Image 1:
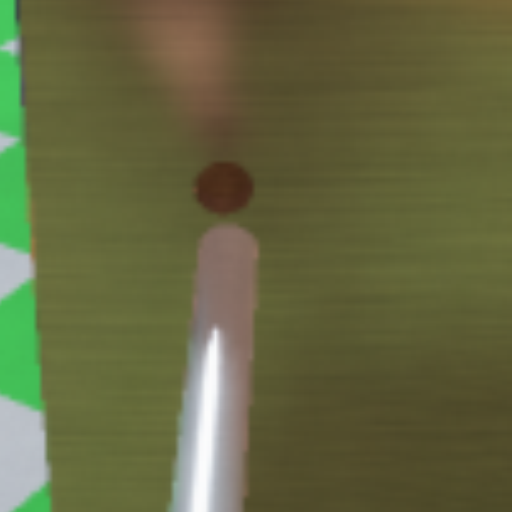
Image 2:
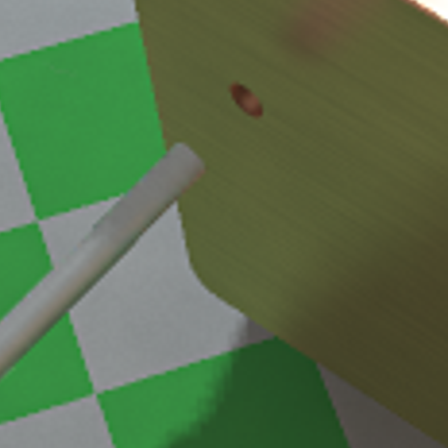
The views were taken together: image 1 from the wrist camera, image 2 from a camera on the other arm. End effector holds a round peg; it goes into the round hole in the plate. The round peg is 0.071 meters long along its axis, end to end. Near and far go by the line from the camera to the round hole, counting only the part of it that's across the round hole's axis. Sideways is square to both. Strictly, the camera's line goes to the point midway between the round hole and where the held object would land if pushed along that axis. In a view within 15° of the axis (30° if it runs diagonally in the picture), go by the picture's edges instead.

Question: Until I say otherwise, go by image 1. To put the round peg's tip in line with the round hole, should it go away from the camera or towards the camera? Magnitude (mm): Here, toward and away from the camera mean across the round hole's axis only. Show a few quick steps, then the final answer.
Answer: Image 1: tip at [228, 248], round hole at [223, 188]
Image 2: tip at [191, 157], round hole at [246, 100]
Let g be the gap along the axis, d the offset away from image 1's camera, and s the offset to the right in image 1
s ≈ 0.0 mm
In image 1 it looks 4.7 mm out along the axis: 0.47 g + 0.88 d = 4.7
In image 2 it looks 9.2 mm out along the axis: 0.89 g + 0.38 d - 0.25 s = 9.2
Solving: g = 10.4 mm, d = -0.2 mm
Answer: away, 0.2 mm

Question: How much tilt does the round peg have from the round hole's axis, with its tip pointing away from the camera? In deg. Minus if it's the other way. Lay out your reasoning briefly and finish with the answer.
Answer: If it were straight, the round peg would be seen about 31° from end-on
It's seen about 37° from end-on
Its back end leans 37 - 31 = 6° away from the camera, so its tip points towards the camera
Answer: -6

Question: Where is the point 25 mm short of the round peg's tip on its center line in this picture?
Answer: [209, 479]

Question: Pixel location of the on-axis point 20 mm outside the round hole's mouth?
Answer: [233, 319]

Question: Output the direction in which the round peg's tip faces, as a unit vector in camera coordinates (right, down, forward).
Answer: [0.08, -0.50, 0.86]

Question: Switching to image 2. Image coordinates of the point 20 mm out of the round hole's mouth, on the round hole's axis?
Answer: [139, 213]

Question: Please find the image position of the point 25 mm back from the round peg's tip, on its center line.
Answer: [43, 306]

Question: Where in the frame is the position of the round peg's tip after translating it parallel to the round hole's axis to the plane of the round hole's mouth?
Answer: [246, 99]

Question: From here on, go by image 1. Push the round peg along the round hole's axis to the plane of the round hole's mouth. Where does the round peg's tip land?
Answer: [223, 186]
